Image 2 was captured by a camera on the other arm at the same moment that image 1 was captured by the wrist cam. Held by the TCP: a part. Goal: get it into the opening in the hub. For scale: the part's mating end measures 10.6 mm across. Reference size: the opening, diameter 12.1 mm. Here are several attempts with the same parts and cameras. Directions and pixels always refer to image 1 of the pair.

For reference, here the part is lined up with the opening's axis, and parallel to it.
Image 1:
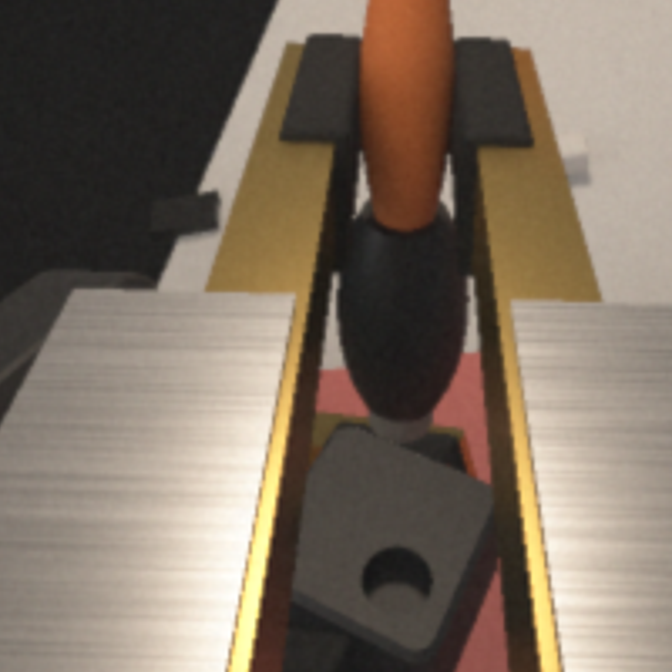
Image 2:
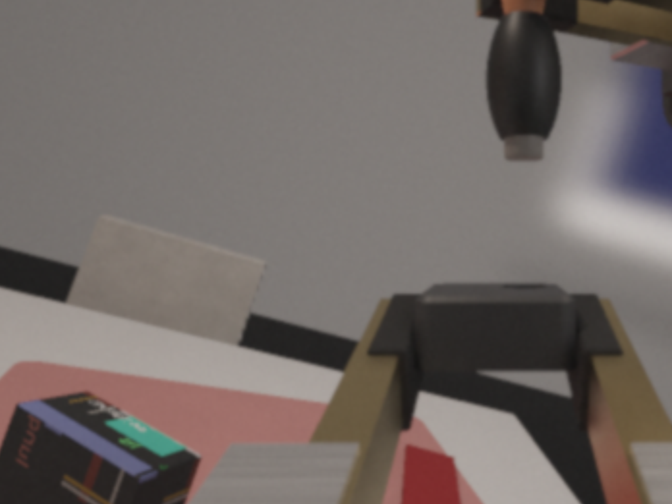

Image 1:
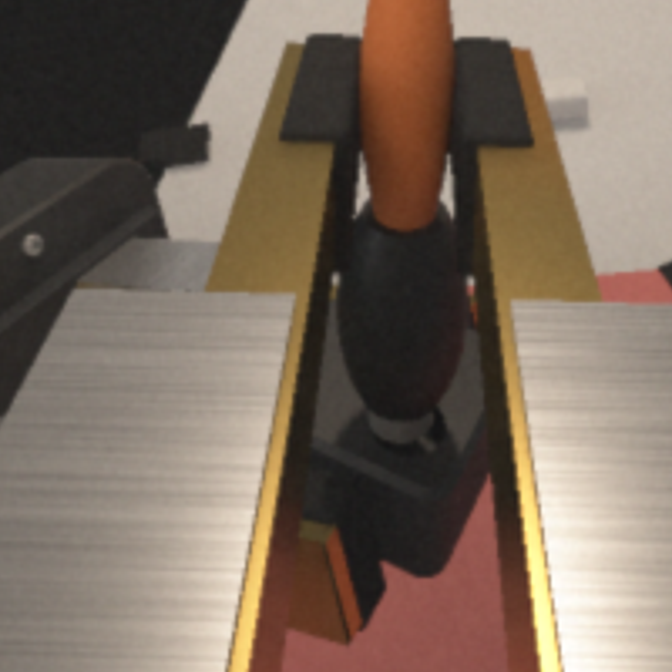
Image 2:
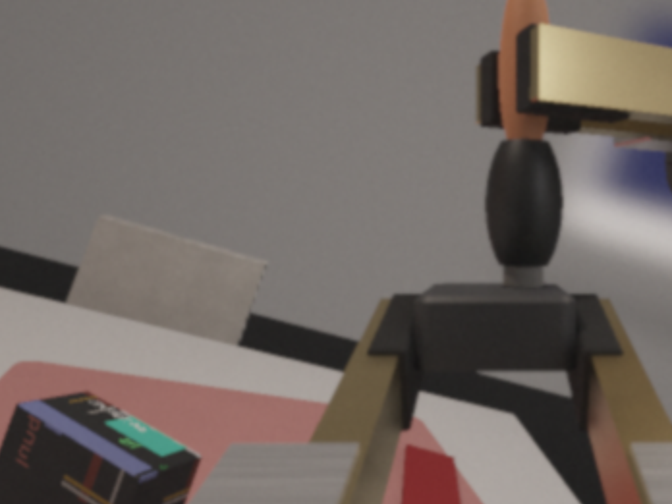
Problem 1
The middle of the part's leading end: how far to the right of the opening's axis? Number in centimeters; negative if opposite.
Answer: -0.13

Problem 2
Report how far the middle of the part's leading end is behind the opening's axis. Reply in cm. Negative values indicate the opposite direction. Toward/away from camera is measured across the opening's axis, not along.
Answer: +0.09
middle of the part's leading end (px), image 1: (400, 416)
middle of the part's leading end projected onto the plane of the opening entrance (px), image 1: (400, 418)

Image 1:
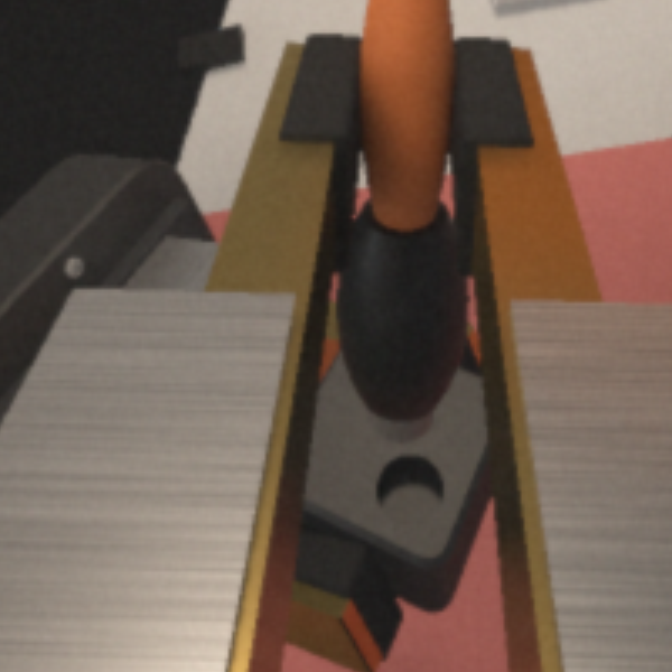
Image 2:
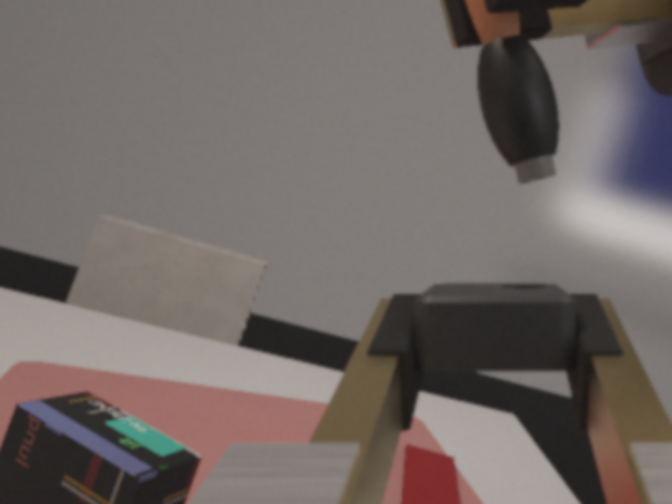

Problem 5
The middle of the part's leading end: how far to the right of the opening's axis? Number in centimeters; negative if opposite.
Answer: -0.05

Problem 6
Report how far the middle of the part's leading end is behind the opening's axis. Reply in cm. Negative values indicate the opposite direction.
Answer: -0.41
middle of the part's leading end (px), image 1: (400, 416)
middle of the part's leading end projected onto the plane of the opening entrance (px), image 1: (409, 513)

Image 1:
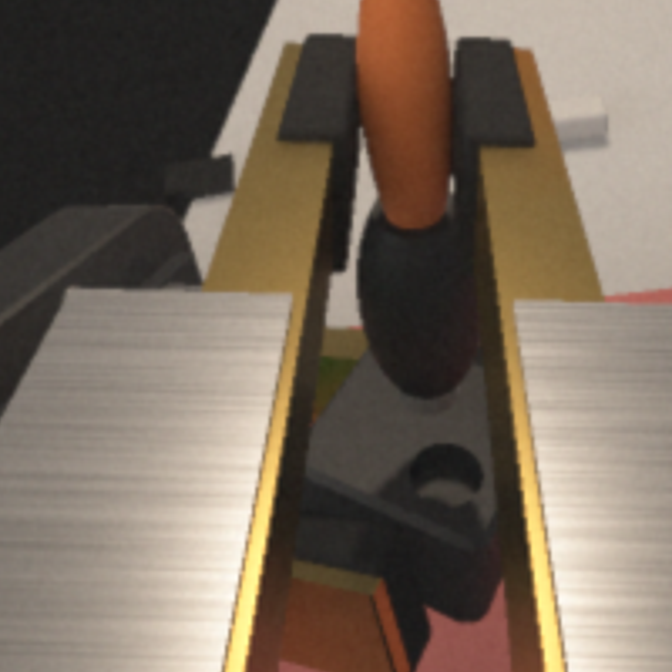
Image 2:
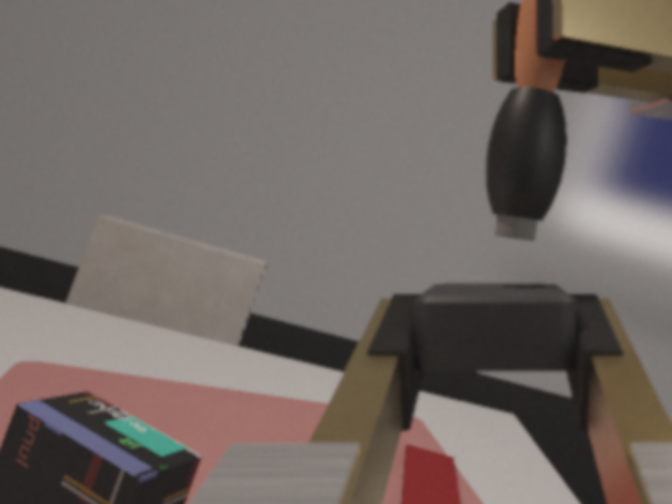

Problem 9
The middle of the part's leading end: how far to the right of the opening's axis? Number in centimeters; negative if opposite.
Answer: -0.34

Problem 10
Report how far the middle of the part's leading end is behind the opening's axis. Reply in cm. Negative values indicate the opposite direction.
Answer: +0.43
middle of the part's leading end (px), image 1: (428, 388)
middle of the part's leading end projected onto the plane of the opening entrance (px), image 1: (427, 449)

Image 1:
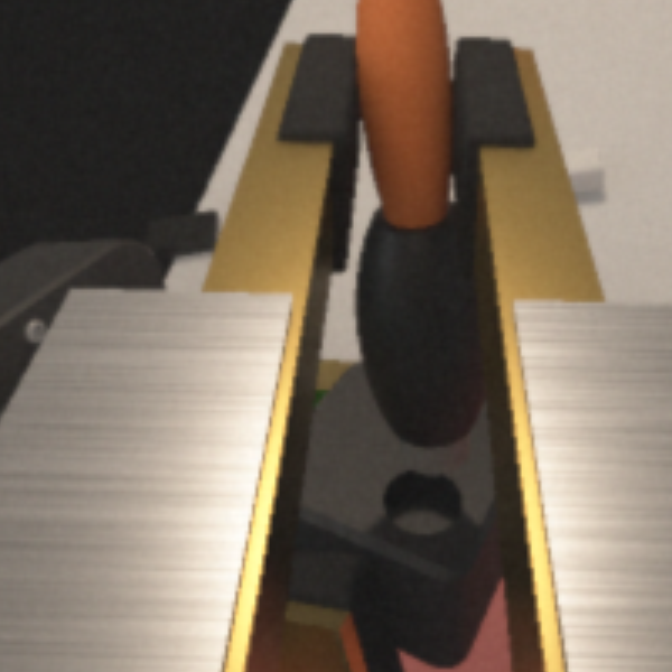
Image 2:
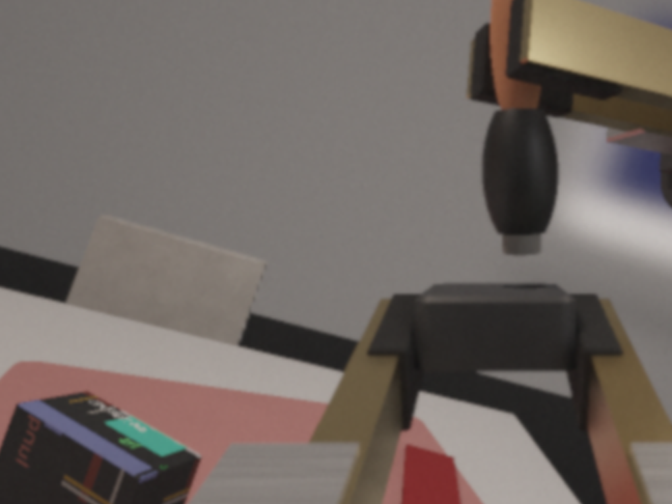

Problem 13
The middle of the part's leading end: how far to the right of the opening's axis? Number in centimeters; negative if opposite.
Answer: +0.17

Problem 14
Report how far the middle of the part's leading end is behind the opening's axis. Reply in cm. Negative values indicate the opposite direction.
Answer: -0.02
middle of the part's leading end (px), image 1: (435, 451)
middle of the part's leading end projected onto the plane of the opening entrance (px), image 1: (434, 501)

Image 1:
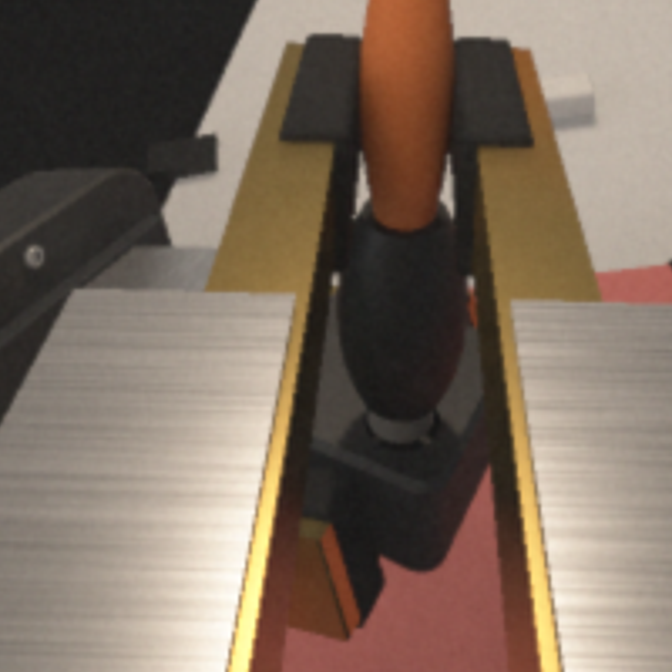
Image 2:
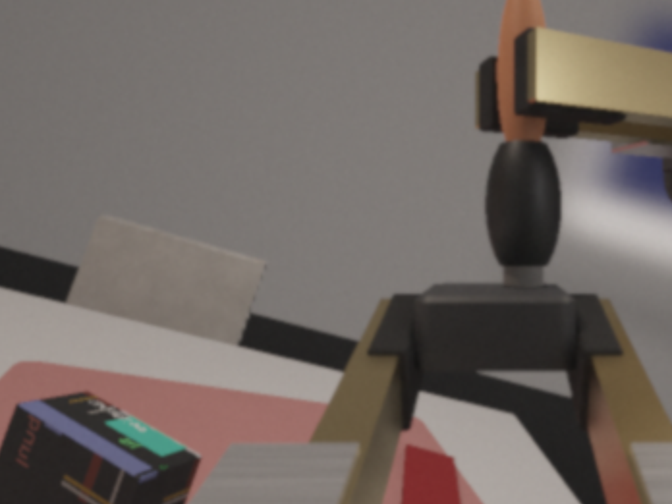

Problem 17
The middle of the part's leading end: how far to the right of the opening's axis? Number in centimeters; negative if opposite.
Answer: -0.03

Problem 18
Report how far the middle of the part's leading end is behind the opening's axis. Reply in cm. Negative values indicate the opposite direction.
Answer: +0.04
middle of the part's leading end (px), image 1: (400, 416)
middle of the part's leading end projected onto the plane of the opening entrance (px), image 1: (400, 417)
